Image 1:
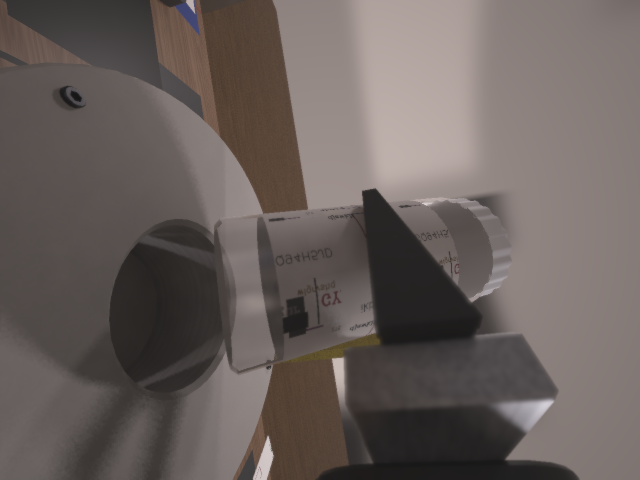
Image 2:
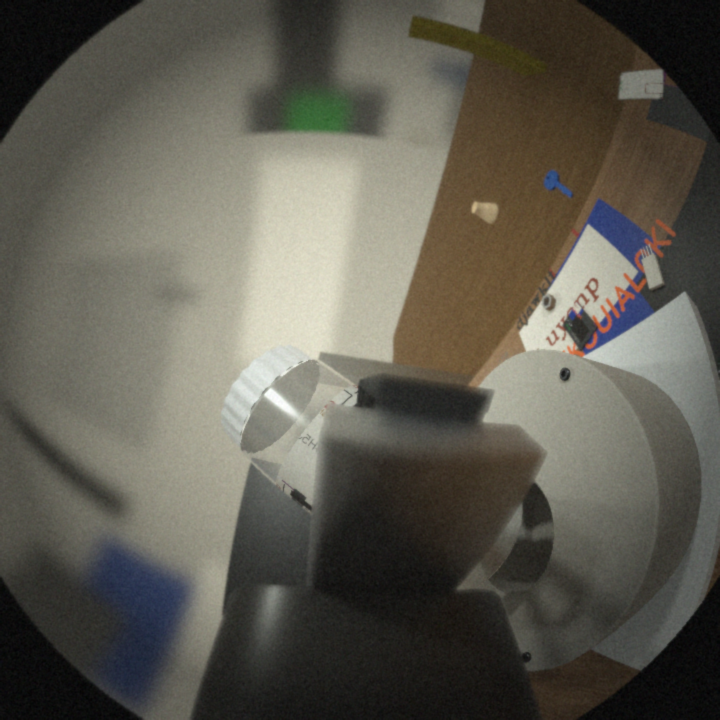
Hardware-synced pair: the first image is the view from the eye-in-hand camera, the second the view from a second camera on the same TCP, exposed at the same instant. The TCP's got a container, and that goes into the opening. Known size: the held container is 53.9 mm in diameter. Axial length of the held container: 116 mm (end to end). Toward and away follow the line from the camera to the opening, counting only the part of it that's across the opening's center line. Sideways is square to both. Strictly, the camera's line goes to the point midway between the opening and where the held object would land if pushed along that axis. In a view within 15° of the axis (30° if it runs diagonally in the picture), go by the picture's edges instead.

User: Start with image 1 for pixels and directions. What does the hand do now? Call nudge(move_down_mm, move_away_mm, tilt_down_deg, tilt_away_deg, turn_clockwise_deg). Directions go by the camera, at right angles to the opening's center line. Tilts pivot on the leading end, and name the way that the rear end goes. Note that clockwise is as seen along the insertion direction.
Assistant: nudge(0.9, 1.3, 4, -29, 0)
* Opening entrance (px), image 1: x=192, y=300
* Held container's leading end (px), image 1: x=223, y=293
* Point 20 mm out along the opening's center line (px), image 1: x=242, y=293
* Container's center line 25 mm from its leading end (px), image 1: x=291, y=279
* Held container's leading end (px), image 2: x=479, y=541
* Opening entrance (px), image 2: x=505, y=535
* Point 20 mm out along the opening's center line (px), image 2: x=467, y=540
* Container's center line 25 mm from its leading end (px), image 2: x=435, y=516
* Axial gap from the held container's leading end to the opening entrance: 13.4 mm
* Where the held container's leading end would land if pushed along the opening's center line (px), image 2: x=504, y=538
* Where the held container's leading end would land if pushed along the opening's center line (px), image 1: x=190, y=297
